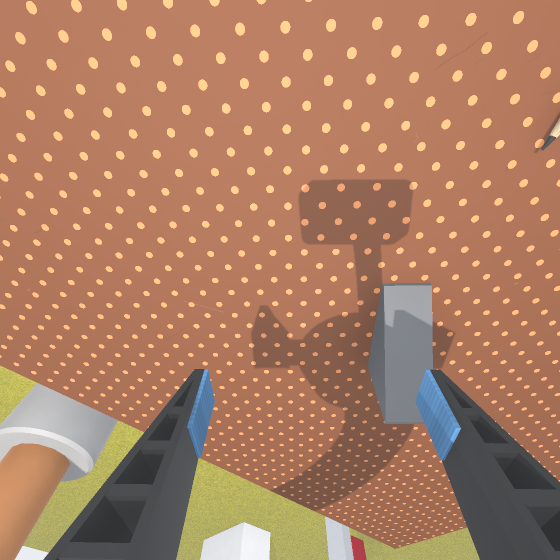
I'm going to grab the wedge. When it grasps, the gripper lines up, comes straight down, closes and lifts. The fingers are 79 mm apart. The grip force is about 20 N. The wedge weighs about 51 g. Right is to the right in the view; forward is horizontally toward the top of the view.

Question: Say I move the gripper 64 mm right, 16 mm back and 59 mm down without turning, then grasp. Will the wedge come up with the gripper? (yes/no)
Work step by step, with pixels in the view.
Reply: Open fingertips: (347, 321) and (485, 320)
Their height above the table: 24 mm
Way in: clear.
Between the pads: nothing. They close 9 mm short of it.
Answer: no

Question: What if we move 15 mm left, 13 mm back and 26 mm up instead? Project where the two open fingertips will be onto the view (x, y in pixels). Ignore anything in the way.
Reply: (154, 476) and (396, 479)

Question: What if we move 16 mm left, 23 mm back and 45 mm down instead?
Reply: (206, 345) and (349, 345)
